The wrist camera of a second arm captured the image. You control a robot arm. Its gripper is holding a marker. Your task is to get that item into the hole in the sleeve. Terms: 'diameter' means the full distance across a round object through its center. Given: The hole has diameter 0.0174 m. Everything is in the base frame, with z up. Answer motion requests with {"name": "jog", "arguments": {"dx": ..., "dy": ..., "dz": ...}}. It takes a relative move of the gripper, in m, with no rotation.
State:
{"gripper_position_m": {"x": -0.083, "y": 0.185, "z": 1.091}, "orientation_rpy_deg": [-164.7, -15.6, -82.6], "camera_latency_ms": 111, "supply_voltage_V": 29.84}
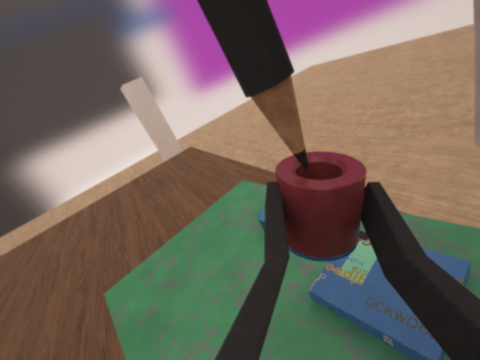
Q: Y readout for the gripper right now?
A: 0.185
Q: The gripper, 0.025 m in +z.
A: {"name": "jog", "arguments": {"dx": 0.000, "dy": 0.000, "dz": 0.025}}
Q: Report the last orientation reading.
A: [-164.7, -15.6, -82.6]
